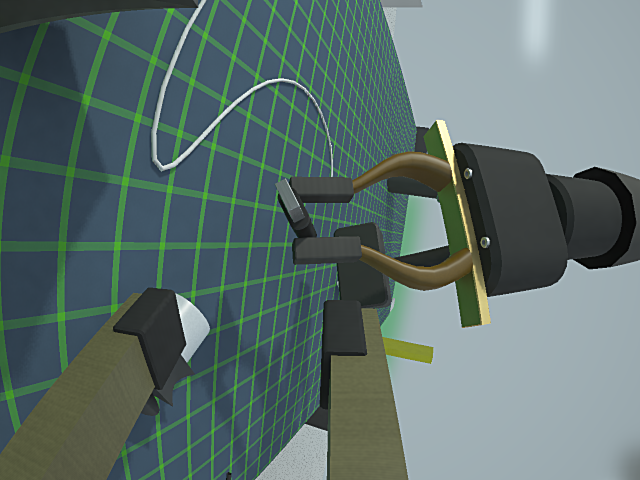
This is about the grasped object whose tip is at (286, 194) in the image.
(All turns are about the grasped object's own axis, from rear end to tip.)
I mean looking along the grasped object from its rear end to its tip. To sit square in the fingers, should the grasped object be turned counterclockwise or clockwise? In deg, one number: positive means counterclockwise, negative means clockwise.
21.0
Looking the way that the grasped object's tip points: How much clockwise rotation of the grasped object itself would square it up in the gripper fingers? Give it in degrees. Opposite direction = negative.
-21.0
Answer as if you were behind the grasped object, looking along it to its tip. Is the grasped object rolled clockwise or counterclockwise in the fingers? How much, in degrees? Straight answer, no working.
21.0° clockwise
